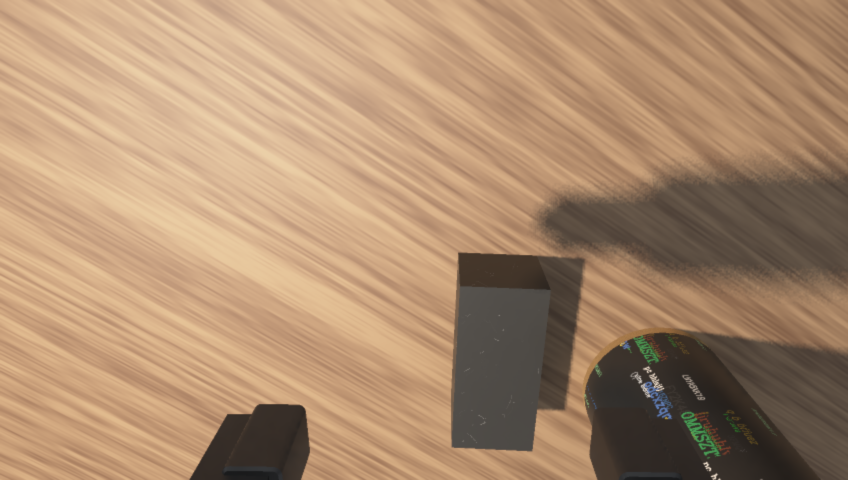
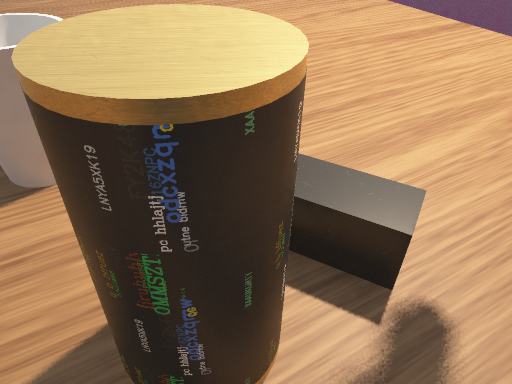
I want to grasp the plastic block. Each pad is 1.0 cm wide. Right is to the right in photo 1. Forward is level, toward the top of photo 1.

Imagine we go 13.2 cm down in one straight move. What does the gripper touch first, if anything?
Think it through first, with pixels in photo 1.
Path of the gripper's tip: (448, 431) to (447, 223)
Height above the table: 14.4 cm to 1.2 cm
Nothing is in the way.
Answer: Nothing
